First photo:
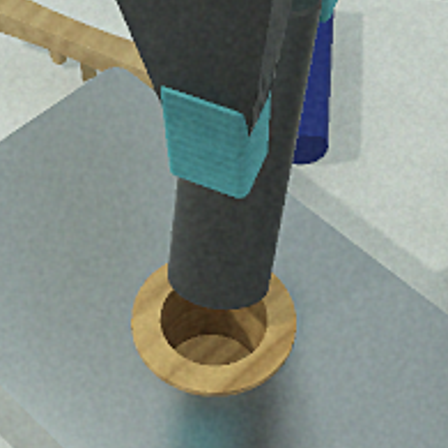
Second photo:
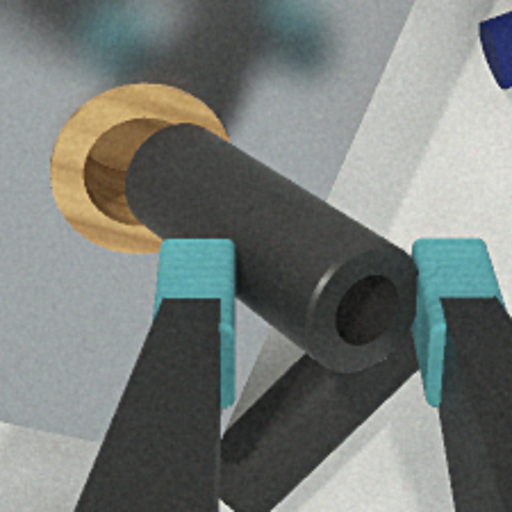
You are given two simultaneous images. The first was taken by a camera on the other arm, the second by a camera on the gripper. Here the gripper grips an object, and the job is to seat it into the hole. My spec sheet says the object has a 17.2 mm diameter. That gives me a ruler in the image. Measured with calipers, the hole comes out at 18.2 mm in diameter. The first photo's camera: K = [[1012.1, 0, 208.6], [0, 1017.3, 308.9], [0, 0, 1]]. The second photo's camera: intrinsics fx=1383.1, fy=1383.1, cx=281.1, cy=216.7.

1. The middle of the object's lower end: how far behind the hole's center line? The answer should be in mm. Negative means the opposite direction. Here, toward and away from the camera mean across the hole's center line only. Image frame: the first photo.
5
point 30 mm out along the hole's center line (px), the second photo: (167,268)
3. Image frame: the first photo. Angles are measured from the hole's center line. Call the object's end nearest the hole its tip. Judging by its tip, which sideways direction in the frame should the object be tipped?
Right
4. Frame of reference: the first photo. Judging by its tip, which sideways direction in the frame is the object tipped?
Left
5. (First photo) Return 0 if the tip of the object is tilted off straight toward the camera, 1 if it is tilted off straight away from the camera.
0
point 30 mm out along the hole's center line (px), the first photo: (219,207)
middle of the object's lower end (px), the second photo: (177,178)
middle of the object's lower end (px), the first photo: (218,278)
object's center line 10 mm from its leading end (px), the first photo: (225,227)
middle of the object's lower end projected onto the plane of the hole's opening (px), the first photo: (217,295)
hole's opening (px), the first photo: (214,318)
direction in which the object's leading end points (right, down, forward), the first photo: [-0.12, 0.79, 0.60]
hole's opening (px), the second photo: (143,173)
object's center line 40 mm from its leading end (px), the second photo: (326,282)
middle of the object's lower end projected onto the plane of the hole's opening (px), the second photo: (172,163)
